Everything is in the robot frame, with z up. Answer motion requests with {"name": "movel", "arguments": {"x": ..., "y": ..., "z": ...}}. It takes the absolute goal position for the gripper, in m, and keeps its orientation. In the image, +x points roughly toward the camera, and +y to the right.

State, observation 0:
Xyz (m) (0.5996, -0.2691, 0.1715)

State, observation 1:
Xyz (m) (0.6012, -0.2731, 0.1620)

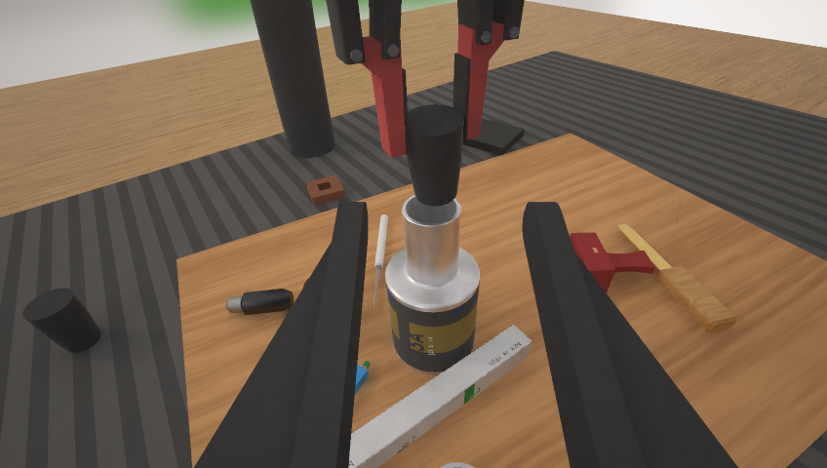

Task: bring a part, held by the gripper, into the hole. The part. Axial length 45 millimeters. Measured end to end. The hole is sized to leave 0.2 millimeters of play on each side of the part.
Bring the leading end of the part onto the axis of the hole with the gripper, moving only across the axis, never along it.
{"name": "movel", "arguments": {"x": 0.6066, "y": -0.2760, "z": 0.1620}}
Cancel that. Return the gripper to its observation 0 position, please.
{"name": "movel", "arguments": {"x": 0.5996, "y": -0.2691, "z": 0.1715}}
